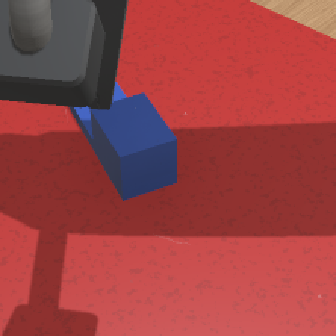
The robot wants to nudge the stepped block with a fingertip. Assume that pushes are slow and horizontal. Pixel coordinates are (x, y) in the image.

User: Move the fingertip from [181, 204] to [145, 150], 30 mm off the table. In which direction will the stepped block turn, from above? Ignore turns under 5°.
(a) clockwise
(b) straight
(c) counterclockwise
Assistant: b
